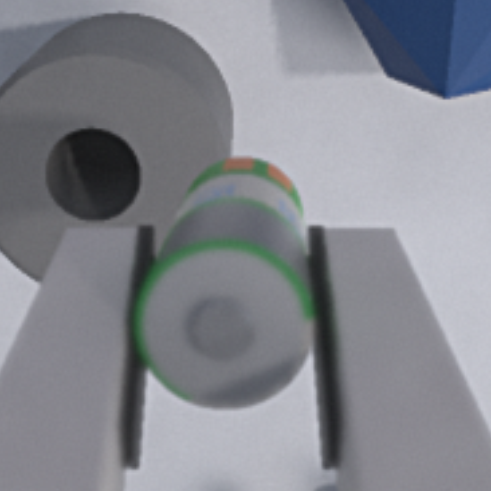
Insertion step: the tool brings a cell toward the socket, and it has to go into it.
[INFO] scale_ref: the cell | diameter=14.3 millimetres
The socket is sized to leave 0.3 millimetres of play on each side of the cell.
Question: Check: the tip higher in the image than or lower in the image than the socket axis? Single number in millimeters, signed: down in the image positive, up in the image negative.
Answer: -6.2
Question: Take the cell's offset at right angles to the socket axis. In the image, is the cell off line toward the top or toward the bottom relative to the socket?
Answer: Toward the top
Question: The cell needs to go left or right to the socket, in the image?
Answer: Left
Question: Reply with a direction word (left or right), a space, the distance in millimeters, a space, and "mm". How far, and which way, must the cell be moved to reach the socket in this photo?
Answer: left 23.3 mm
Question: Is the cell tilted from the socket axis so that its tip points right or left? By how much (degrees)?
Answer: Right, 1.2°
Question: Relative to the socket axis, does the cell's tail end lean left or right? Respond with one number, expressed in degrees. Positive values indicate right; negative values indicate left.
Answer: -1.2
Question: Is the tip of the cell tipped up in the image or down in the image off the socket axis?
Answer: Down
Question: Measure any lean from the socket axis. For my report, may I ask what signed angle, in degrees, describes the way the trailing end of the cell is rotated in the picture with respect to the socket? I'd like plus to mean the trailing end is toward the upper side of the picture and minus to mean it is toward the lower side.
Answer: +6.7°
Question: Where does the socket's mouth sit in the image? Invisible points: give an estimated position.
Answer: (93, 175)
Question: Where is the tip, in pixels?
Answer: (243, 215)
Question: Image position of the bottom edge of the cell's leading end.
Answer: (242, 273)
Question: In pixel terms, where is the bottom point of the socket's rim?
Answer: (94, 221)
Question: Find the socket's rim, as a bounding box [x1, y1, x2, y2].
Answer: [45, 127, 141, 221]
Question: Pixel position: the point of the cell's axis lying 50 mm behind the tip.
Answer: (223, 327)
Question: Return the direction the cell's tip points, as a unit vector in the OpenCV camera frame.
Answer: [0.04, -0.05, 1.00]
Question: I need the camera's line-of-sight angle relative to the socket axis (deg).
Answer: 17.0°
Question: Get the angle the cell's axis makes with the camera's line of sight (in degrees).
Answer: 10.5°
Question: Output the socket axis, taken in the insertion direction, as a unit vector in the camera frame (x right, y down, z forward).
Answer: [0.02, -0.17, 0.99]
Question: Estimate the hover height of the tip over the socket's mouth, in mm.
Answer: 40.3 mm
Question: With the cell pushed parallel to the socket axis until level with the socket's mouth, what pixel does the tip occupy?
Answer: (245, 137)
